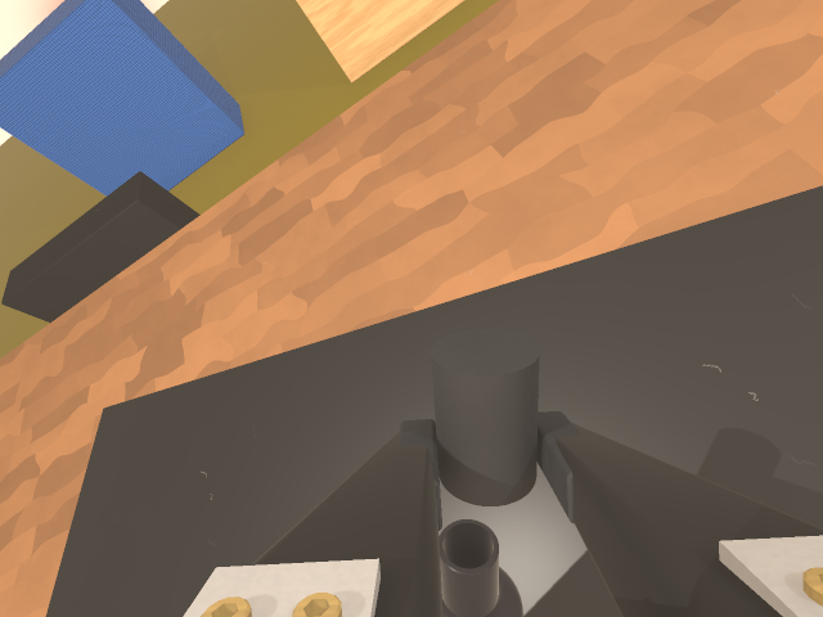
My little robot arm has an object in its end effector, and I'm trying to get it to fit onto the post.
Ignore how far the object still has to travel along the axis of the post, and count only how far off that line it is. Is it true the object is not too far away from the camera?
Yes
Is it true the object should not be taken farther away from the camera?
No
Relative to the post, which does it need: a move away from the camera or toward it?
away
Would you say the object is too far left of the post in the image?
No
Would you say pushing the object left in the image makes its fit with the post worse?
No
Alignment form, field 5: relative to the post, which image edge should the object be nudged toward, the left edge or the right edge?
Left edge
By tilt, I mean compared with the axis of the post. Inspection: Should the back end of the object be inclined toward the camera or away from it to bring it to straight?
The back end should be inclined 7° toward the camera.
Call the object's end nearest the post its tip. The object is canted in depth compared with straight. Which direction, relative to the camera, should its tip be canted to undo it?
Away from the camera
